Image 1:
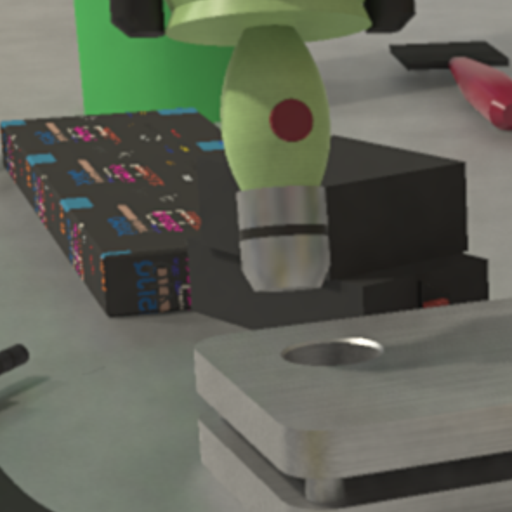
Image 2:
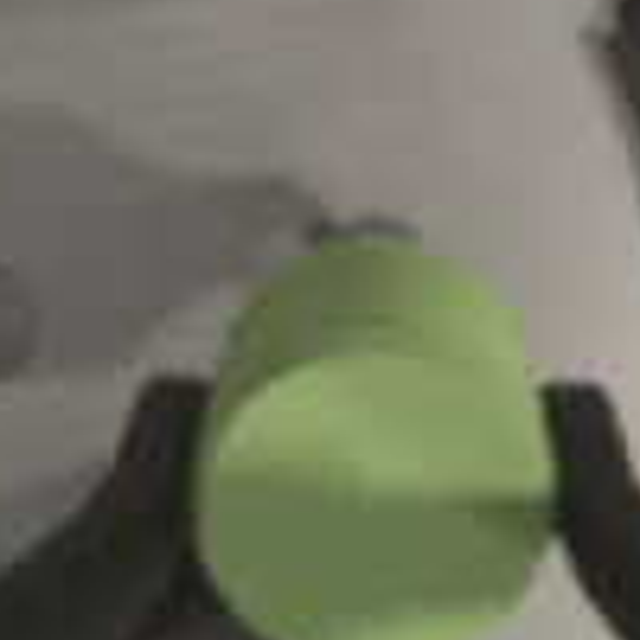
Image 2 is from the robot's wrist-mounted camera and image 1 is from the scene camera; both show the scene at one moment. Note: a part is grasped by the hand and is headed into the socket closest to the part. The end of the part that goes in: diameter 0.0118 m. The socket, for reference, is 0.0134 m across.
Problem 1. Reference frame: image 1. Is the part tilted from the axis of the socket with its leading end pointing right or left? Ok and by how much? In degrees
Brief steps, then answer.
Leading end at (288, 289)
30 mm back along its center line: (272, 68)
If it were straight, that would be at (276, 68)
The difference has a component of 5.0 px left
At about 7.59 px/mm, that's 5.0 / 7.59 = 0.7 mm
Its rear end leans asin(0.7 / 30) = 1° that way, so its leading end points right
So: right, 1°
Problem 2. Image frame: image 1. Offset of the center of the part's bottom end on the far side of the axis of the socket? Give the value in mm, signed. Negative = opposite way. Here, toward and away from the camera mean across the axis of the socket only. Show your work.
Leading end at (288, 289), socket at (332, 351)
Gap along the axis ≈ 10.4 mm
Pushed straight in, it lands at (291, 362)
Its miss has a component of 8.8 px to the near side
Scale that way ≈ 1.96 px/mm
Offset = 8.8 / 1.96 = 4.5 mm
So: -4.5
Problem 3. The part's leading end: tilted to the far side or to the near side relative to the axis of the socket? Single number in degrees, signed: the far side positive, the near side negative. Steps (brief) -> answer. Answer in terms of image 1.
If it were straight, the part would be seen about 76° from end-on
It's seen about 93° from end-on
Its rear end leans 93 - 76 = 17° to the far side, so its leading end points to the near side
So: -17
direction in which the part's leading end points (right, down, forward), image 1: [0.08, 1.00, -0.02]
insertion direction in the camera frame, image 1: [0.00, 0.96, 0.26]
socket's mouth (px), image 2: (315, 283)
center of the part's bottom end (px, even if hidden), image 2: (374, 257)
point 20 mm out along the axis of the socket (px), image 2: (315, 293)
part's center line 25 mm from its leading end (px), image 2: (373, 344)
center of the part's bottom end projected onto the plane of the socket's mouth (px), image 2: (371, 254)
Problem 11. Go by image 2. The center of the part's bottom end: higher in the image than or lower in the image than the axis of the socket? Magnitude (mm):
higher, 3.3 mm
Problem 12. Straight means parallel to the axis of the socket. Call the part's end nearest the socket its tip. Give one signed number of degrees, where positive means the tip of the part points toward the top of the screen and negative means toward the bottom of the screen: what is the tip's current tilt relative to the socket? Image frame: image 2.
17
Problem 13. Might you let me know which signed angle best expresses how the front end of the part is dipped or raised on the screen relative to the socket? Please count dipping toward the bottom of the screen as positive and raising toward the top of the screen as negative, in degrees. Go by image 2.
-17°
